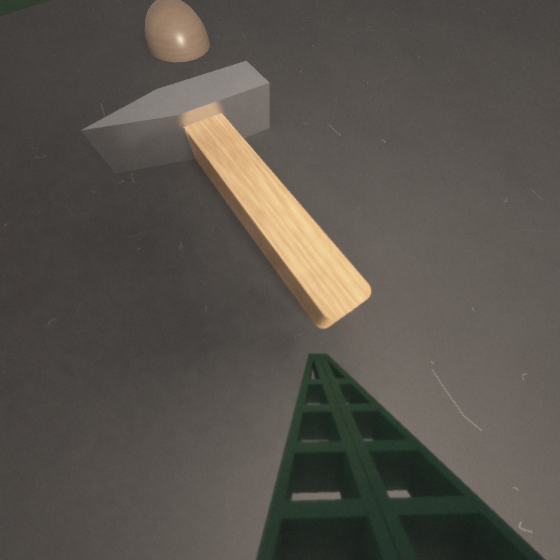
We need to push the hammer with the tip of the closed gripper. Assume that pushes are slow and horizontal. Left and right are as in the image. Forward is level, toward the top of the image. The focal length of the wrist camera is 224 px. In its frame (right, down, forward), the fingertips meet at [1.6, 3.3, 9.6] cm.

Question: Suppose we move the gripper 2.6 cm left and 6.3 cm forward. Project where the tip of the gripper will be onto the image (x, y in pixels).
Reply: [260, 230]

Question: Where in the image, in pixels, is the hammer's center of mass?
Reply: [205, 123]

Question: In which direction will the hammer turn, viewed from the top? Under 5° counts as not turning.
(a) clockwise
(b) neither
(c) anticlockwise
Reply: b

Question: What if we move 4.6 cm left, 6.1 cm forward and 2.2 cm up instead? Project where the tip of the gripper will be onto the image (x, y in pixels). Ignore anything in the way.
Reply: [211, 205]

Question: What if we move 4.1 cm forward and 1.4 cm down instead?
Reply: [307, 280]
